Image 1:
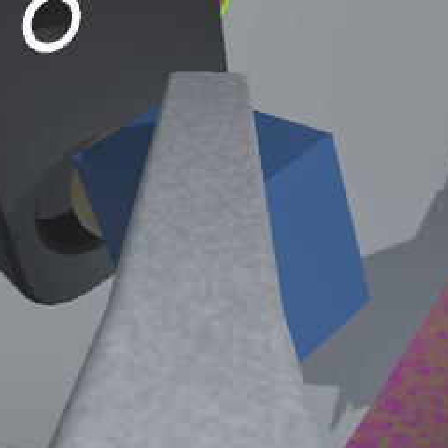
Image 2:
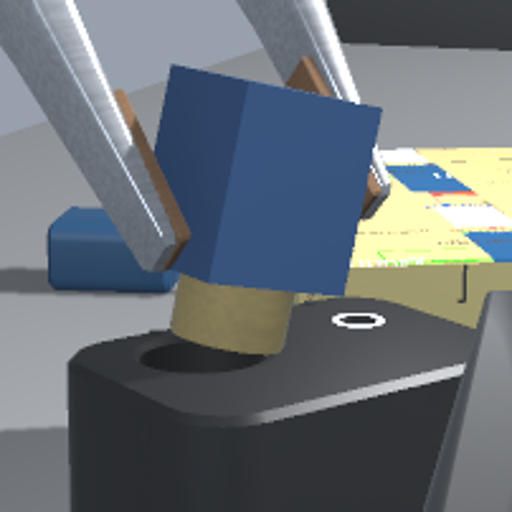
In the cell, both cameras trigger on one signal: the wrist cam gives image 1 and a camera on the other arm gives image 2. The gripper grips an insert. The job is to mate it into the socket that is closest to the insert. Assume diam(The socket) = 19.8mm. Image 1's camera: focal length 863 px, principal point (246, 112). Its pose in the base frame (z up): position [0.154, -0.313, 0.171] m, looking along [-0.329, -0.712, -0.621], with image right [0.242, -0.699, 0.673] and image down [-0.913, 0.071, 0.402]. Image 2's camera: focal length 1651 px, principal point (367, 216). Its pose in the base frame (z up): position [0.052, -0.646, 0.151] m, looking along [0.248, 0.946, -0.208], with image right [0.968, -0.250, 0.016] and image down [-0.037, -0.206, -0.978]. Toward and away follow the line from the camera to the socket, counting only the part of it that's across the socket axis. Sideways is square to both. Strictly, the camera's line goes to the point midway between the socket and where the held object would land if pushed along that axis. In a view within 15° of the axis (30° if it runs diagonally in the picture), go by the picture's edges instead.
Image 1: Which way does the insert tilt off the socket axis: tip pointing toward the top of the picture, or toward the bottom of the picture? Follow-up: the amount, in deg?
down, 7 deg

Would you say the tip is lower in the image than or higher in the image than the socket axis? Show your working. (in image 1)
Tip at (119, 180), socket at (94, 195)
Gap along the axis ≈ 2.5 mm
Pushed straight in, it lands at (110, 173)
Its miss has a component of 27.2 px toward the top of the picture
Scale that way ≈ 6.29 px/mm
Offset = 27.2 / 6.29 = 4.3 mm
Final answer: higher

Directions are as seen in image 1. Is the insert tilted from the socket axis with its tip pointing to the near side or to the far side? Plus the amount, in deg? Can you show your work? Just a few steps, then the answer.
Tip at (119, 180)
30 mm back along its center line: (240, 238)
If it were straight, that would be at (246, 278)
The difference has a component of 23.9 px to the near side
At about 4.05 px/mm, that's 23.9 / 4.05 = 5.9 mm
Its rear end leans asin(5.9 / 30) = 11° that way, so its tip points to the far side
Final answer: far side, 11 deg
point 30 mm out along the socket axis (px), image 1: (215, 294)
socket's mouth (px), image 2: (201, 352)
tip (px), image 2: (225, 340)
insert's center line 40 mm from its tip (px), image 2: (276, 92)
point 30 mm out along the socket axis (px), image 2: (200, 167)
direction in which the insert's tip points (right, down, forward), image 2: [-0.20, 0.98, 0.07]
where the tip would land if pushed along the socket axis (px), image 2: (226, 355)

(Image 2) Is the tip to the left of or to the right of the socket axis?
right

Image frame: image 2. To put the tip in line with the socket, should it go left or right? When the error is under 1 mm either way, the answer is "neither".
left
